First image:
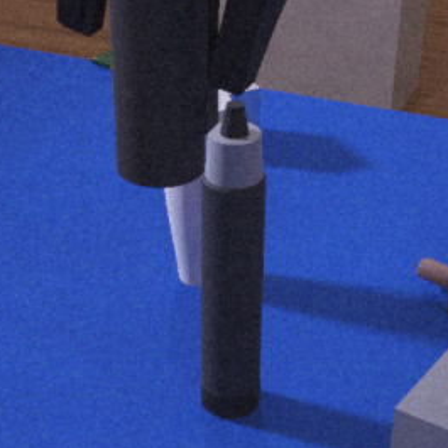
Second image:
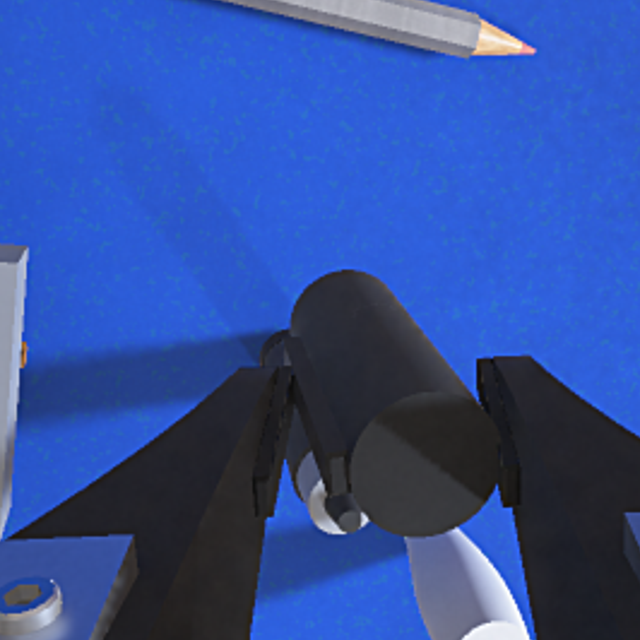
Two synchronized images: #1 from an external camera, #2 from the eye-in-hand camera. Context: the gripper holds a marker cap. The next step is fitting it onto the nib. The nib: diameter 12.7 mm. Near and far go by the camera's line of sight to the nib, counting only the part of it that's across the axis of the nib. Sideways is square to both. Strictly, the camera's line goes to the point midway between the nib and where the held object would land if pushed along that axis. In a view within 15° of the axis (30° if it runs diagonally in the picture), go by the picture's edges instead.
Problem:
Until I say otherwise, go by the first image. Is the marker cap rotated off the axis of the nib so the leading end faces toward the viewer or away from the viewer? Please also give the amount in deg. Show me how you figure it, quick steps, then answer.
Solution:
If it were straight, the marker cap would be seen about 62° from end-on
It's seen about 64° from end-on
Its back end leans 64 - 62 = 2° away from the viewer, so its leading end points toward the viewer
Answer: 2° toward
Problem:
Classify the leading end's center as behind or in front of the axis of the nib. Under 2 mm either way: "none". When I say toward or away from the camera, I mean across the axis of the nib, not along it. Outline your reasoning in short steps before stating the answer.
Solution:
The first image: leading end at (161, 168), nib at (235, 103)
The second image: leading end at (345, 323), nib at (349, 522)
Let g be the gap along the axis, d the offset away from the first image's camera, and s the offset to the right in the first image
s ≈ -14.8 mm
In the first image it looks -12.2 mm out along the axis: 0.91 g + 0.42 d + 0.01 s = -12.2
In the second image it looks -27.4 mm out along the axis: 0.5 g + 0.86 d + 0.15 s = -27.4
Solving: g = 0.4 mm, d = -29.5 mm
Answer: in front
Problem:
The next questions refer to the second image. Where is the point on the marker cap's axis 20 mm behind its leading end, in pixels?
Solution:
(372, 370)
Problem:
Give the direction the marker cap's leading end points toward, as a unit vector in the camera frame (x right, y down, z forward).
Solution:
[-0.24, -0.24, 0.94]
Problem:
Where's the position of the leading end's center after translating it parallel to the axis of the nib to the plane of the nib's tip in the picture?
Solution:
(344, 322)
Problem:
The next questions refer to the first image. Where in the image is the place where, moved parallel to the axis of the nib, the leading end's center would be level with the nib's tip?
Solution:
(161, 171)
